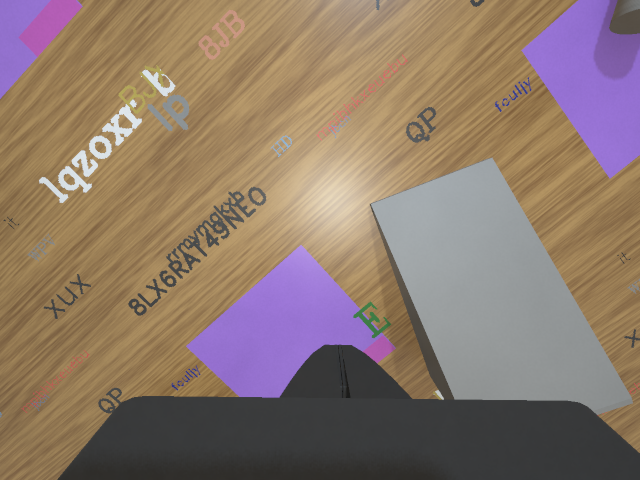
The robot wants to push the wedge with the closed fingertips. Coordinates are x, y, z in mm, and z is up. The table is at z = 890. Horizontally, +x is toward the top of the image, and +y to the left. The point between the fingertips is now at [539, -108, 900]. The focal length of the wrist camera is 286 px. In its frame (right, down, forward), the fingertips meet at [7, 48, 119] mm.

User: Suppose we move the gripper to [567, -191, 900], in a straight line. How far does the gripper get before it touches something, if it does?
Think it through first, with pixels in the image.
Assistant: Path of the gripper's tip: [337, 355] to [545, 290]
Height above the table: 10 mm to 10 mm
After 19 mm, a finger hits the wedge at [434, 351].
Answer: About 19 mm
